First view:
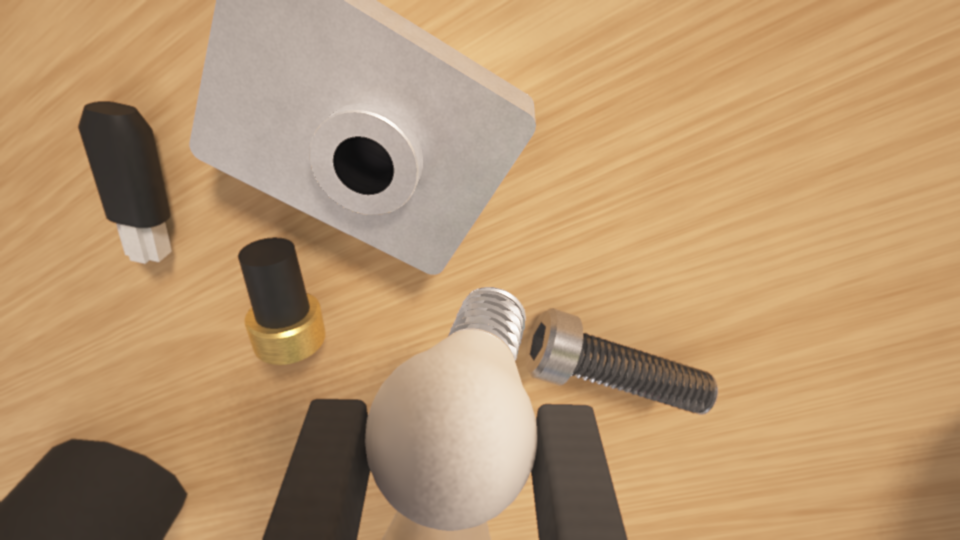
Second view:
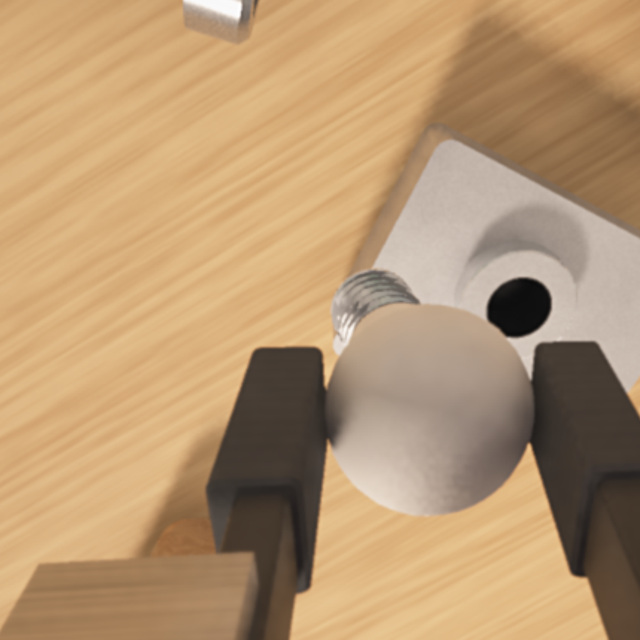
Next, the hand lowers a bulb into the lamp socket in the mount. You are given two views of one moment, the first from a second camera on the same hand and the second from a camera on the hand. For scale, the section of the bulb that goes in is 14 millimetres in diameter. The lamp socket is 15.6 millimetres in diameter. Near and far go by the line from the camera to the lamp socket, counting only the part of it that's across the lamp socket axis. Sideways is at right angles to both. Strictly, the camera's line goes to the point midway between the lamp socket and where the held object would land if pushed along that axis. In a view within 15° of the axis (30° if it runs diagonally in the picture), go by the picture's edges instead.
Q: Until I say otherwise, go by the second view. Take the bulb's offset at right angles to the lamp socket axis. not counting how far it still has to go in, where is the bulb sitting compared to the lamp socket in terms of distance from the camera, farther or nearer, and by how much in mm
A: nearer, 29.5 mm

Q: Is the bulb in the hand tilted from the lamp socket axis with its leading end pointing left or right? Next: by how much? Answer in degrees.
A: left, 9°

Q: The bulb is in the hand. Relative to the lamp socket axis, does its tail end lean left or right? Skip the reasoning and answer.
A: right

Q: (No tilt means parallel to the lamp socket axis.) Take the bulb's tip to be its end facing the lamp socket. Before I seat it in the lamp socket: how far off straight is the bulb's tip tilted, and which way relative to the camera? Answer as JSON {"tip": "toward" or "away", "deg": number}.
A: {"tip": "toward", "deg": 4}

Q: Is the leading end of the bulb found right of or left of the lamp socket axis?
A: left

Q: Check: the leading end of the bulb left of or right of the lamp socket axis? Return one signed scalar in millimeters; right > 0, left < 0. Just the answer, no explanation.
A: -25.8

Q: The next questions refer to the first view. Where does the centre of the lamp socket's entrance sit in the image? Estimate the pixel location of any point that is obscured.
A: (363, 166)

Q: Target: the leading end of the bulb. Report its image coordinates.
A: (494, 311)

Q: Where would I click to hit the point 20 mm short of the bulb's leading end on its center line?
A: (469, 383)

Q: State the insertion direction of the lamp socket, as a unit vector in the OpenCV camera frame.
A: [0.10, -0.56, 0.82]

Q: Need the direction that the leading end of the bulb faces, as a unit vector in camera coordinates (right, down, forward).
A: [0.27, -0.53, 0.80]

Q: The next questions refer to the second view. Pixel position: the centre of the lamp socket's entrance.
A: (519, 308)

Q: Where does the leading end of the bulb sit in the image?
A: (370, 304)

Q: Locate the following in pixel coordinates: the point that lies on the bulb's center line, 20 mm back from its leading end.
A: (406, 366)

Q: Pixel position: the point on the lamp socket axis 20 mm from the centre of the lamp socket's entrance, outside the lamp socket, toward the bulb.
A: (546, 353)

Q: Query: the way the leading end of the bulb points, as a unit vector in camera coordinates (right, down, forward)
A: [-0.36, -0.44, 0.82]

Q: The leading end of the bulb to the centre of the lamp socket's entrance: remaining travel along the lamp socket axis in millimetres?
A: 29.9 mm

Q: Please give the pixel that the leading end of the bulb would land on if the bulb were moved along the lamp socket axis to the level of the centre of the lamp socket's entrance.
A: (359, 239)

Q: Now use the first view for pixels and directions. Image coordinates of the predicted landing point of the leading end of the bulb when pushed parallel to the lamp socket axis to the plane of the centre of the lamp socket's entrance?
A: (499, 238)

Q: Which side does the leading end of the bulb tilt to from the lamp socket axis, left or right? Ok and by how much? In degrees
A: right, 10°

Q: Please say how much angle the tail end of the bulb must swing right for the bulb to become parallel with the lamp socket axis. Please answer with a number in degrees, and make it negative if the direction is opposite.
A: +10
